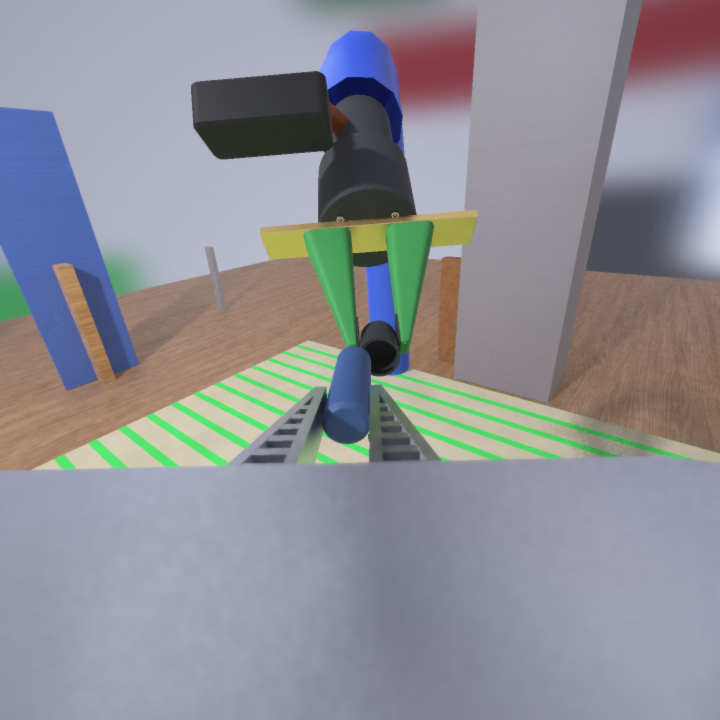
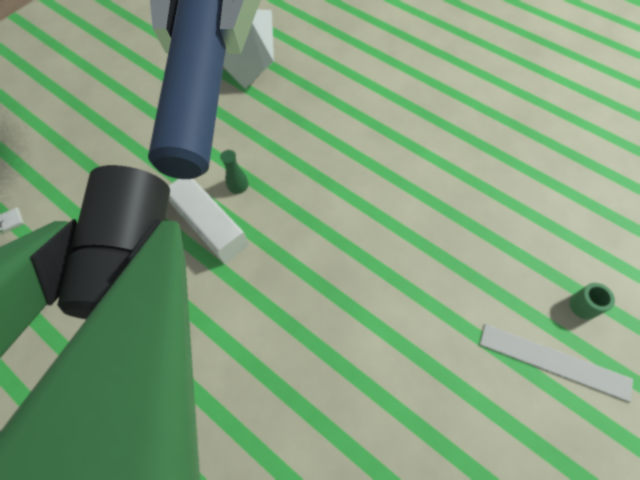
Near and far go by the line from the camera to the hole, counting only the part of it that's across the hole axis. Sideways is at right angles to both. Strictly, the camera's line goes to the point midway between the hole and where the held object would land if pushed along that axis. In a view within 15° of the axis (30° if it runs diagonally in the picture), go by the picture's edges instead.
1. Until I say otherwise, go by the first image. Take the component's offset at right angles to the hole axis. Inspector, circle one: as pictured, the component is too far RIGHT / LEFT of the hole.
Left
